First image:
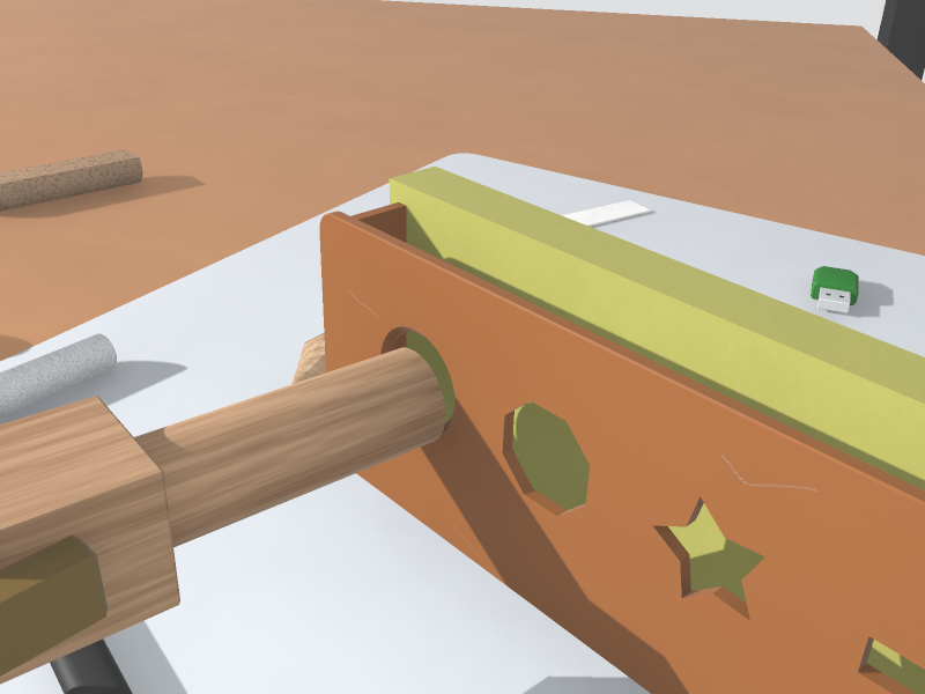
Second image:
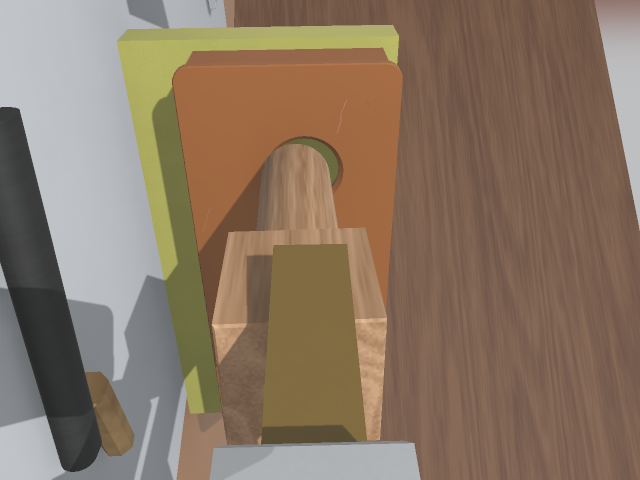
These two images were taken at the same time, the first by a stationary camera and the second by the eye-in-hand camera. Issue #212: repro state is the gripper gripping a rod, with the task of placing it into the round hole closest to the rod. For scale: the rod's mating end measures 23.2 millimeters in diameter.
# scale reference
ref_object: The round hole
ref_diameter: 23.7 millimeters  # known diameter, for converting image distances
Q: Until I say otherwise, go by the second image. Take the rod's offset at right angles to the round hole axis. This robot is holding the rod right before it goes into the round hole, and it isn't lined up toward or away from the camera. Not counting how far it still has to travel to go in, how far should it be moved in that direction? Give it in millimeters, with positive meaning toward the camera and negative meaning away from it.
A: +1 mm
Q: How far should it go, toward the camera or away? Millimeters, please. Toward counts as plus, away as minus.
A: +1 mm
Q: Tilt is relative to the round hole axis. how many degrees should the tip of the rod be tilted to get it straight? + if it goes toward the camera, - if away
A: +4°
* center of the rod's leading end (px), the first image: [415, 395]
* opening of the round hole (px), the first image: [416, 381]
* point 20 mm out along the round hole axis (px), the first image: [347, 411]
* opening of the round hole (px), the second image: [304, 172]
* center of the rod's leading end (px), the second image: [295, 175]
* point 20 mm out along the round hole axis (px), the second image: [305, 201]
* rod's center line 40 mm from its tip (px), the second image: [297, 231]
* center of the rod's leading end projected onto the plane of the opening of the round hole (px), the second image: [295, 174]
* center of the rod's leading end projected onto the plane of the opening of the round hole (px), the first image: [418, 393]
